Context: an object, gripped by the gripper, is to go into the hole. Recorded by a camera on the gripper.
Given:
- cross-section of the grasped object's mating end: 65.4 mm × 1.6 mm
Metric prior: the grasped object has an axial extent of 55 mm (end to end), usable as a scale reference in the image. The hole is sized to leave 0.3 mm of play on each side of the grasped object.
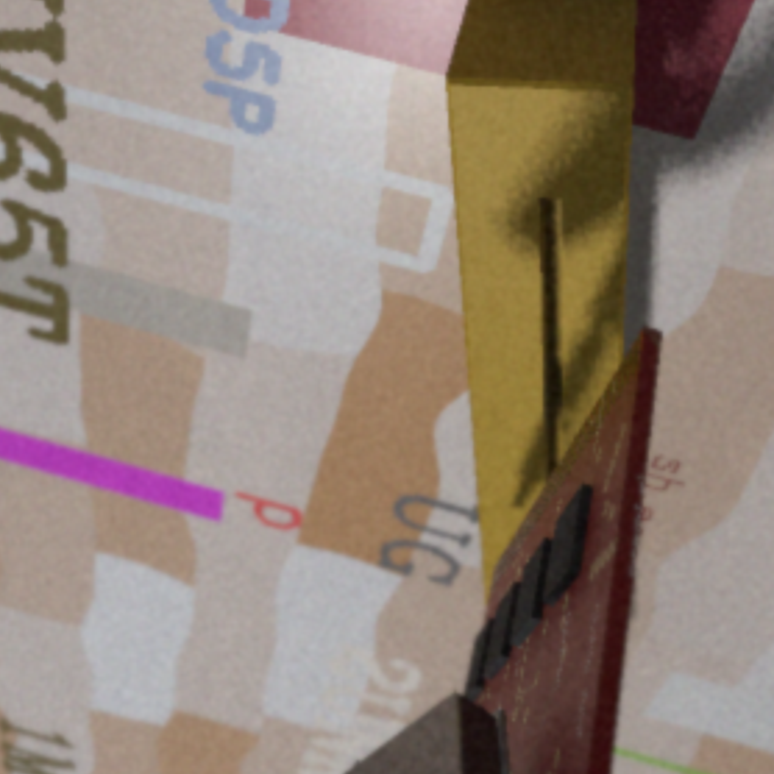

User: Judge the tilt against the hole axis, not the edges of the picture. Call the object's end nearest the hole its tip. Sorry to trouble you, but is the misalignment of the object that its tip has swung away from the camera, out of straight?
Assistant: No
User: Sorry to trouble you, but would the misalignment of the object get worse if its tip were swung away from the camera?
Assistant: No
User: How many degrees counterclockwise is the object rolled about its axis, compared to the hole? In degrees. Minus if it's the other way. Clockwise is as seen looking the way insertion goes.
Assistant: -15
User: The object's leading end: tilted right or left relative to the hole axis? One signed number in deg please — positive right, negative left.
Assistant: +5
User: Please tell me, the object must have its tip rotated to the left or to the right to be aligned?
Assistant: To the left.
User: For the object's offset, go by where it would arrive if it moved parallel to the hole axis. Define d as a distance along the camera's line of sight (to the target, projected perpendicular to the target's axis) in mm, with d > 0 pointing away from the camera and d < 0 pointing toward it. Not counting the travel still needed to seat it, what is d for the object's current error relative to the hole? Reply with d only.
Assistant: -7.2
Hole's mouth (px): (552, 409)
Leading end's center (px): (560, 472)
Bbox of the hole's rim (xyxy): [539, 202, 563, 566]
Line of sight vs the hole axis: 51°
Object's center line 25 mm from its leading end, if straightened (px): (539, 720)
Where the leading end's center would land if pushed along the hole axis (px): (569, 370)
